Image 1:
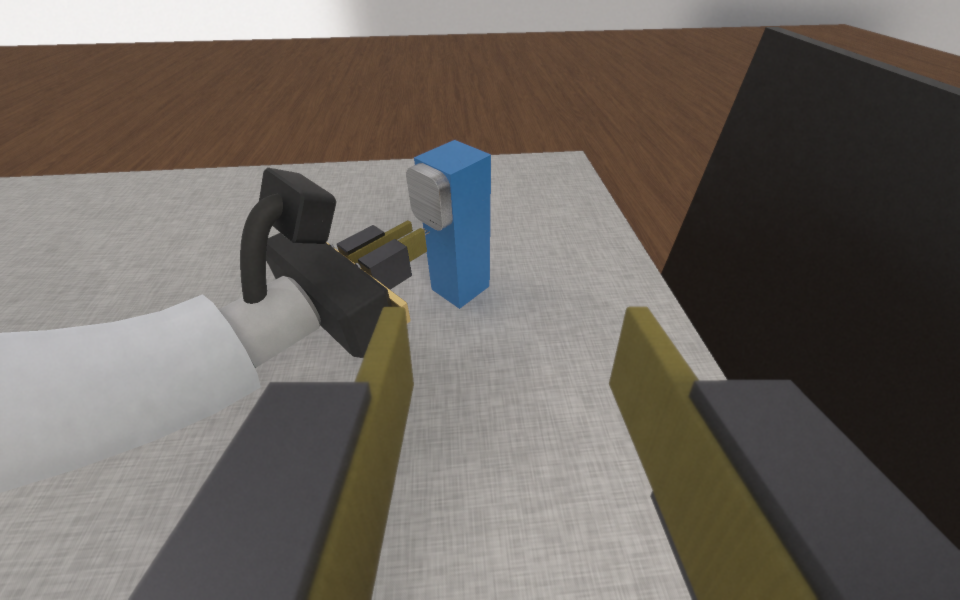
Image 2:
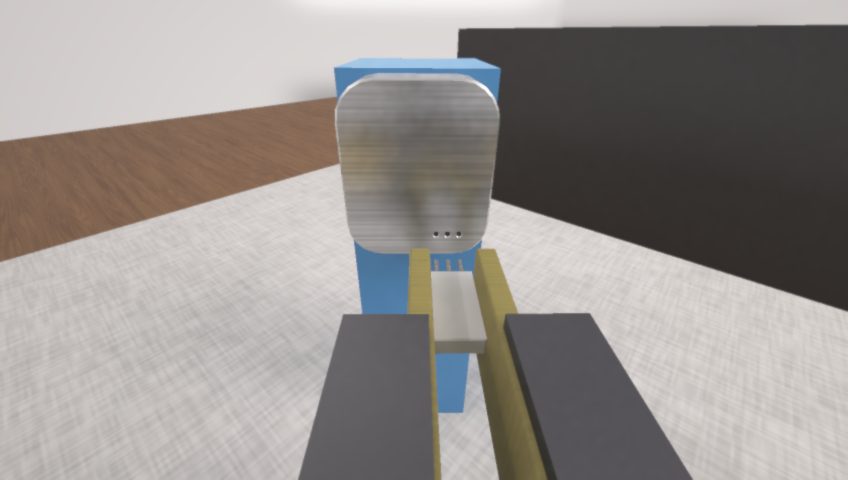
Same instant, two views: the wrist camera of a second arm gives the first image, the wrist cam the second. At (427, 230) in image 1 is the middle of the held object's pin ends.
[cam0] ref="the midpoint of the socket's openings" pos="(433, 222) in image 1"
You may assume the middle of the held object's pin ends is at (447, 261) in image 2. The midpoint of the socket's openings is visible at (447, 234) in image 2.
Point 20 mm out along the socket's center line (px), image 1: (415, 232)
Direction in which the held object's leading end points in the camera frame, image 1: [0.68, -0.52, 0.52]
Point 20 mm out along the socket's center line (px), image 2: (453, 273)
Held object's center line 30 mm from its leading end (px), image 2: (457, 339)
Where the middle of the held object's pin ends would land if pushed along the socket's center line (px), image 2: (446, 247)
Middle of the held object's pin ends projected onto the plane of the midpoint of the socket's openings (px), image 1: (433, 226)

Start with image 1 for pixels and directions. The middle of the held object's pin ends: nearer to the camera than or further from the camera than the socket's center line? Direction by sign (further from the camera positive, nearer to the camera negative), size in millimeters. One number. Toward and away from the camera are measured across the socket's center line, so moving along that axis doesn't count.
3.3

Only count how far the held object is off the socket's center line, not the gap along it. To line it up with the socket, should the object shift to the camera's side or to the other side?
the camera's side
